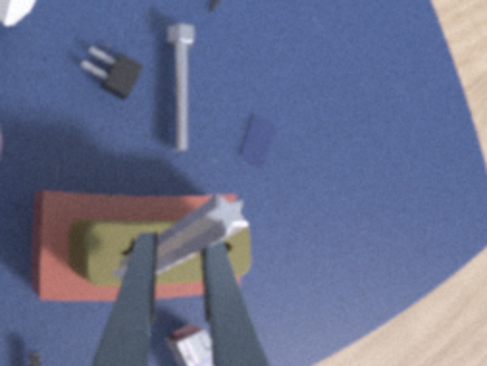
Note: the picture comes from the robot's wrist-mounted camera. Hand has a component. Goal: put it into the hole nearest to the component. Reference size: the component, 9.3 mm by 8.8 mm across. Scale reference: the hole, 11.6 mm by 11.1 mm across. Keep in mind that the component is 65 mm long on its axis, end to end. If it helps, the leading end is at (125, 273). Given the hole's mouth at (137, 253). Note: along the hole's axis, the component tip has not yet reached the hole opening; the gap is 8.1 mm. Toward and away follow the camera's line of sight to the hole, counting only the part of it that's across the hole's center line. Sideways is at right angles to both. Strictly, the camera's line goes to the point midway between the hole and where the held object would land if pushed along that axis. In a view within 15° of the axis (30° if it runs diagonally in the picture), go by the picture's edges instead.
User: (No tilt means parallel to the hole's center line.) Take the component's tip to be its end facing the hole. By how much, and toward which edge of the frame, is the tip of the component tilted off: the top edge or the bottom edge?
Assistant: 17° toward the bottom edge
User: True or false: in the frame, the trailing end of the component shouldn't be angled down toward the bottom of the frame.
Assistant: False
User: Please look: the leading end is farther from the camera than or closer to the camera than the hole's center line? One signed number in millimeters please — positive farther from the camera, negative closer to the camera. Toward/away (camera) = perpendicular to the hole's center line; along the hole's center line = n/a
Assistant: -4.3
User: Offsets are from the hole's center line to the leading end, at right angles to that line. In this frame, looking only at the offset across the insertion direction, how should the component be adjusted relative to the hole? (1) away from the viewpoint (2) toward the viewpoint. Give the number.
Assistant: 1
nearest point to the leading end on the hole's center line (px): (146, 255)
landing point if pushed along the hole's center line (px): (117, 270)
